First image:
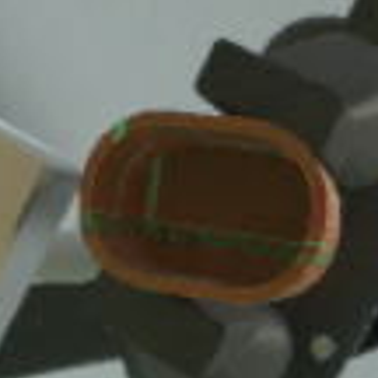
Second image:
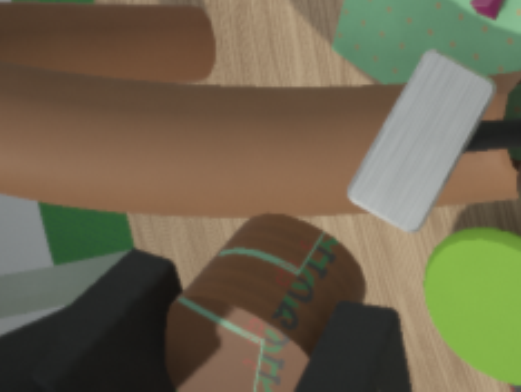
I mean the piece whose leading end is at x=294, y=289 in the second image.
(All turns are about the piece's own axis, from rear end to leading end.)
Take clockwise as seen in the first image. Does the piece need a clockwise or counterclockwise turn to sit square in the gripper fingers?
clockwise
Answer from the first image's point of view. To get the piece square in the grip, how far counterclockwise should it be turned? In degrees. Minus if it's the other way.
-20
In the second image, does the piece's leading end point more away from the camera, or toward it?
away
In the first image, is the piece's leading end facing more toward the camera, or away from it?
toward
